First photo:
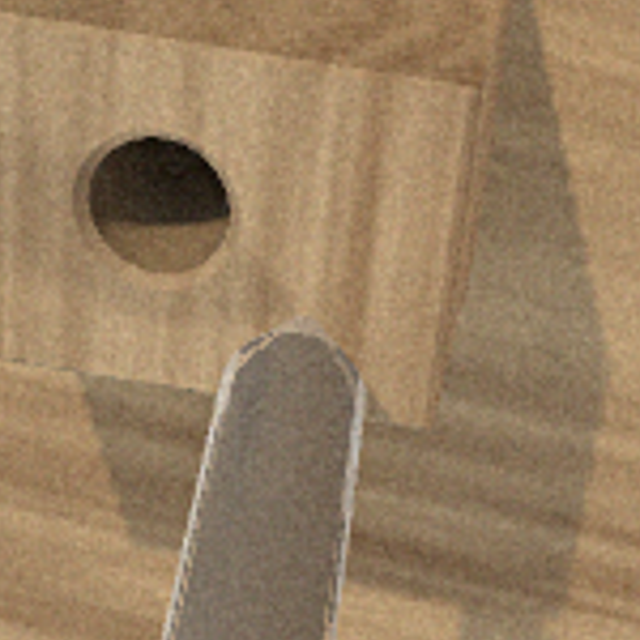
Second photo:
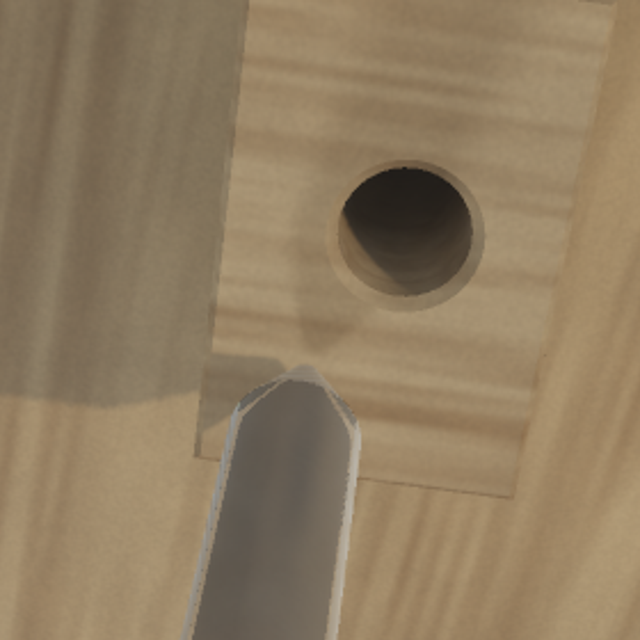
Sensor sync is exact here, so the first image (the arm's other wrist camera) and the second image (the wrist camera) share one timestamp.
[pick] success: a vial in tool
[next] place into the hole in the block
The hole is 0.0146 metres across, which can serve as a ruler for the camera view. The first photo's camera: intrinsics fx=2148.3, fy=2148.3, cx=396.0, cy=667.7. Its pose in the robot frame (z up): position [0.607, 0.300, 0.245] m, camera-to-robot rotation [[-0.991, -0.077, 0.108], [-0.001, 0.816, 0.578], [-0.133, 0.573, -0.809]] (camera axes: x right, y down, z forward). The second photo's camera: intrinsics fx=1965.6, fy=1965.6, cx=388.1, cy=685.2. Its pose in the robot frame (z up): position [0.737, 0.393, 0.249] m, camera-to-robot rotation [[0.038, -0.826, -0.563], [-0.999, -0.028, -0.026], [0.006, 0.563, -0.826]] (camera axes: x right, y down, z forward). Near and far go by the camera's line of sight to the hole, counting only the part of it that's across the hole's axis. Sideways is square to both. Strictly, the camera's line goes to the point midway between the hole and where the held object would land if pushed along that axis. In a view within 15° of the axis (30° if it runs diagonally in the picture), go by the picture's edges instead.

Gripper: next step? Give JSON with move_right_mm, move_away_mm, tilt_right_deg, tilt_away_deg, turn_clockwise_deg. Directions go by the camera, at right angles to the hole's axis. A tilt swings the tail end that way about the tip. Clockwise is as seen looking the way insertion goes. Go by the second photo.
{"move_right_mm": 10.6, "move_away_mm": -15.2, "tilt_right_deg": 3, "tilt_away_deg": -4, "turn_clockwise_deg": 0}
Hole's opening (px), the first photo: (156, 211)
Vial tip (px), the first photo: (304, 330)
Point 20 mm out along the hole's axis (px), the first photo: (108, 298)
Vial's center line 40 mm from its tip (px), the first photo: (263, 562)
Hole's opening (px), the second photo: (405, 237)
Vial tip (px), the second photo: (305, 378)
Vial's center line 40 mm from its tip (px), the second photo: (267, 590)
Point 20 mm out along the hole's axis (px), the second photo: (407, 313)
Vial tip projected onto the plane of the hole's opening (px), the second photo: (306, 365)
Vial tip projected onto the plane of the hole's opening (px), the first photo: (309, 316)
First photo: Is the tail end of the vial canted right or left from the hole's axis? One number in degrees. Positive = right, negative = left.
+5
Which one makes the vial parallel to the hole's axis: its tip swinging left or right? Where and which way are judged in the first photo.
Right
